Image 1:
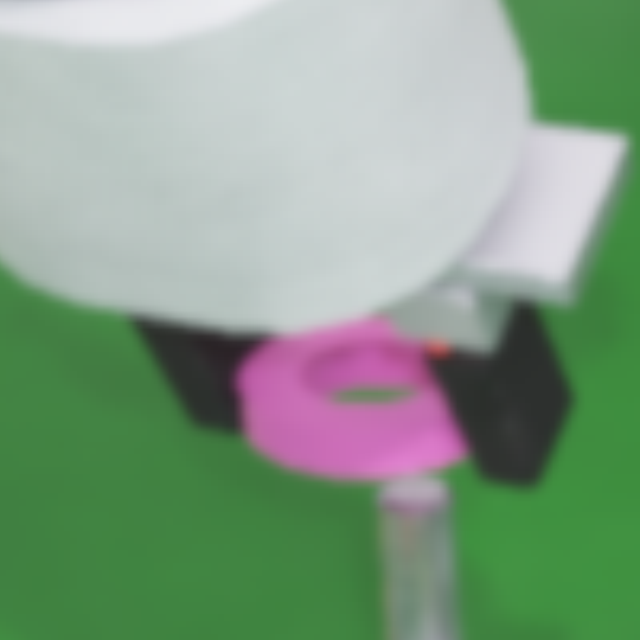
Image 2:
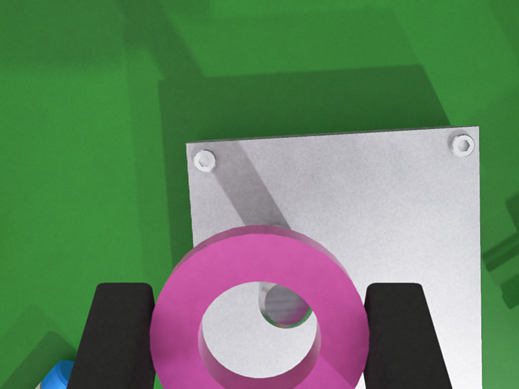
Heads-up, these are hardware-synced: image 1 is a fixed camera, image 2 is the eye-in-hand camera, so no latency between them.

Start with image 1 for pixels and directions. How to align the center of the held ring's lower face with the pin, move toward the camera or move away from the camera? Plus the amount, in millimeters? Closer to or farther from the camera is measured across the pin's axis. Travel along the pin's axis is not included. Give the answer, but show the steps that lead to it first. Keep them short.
Image 1: leading end at (375, 417), pin at (415, 489)
Image 2: leading end at (259, 324), pin at (286, 303)
Let g be the gap along the axis, d the offset away from image 1's camera, and s the offset to the right in image 1
s ≈ -5.0 mm
In image 1 it looks 10.4 mm out along the axis: 0.9 g + 0.43 d = 10.4
In image 2 it looks 2.9 mm out along the axis: 0.31 g - 0.89 d - 0.33 s = 2.9
Solving: g = 10.5 mm, d = 2.2 mm
Final answer: Toward, 2.2 mm
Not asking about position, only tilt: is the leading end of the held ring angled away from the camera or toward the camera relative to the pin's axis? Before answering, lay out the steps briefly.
If it were straight, the held ring would be seen about 66° from end-on
It's seen about 64° from end-on
Its rear end leans 66 - 64 = 2° toward the camera, so its leading end points away from the camera
Final answer: Away
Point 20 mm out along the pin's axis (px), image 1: (407, 360)
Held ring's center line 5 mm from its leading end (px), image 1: (372, 386)
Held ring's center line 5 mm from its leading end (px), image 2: (259, 335)
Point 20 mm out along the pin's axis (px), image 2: (292, 341)
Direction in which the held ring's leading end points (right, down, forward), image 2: [0.00, -0.16, 0.99]
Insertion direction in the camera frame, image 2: [0.00, -0.12, 0.99]
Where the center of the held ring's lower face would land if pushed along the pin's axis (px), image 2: (259, 305)
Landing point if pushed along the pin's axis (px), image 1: (380, 484)
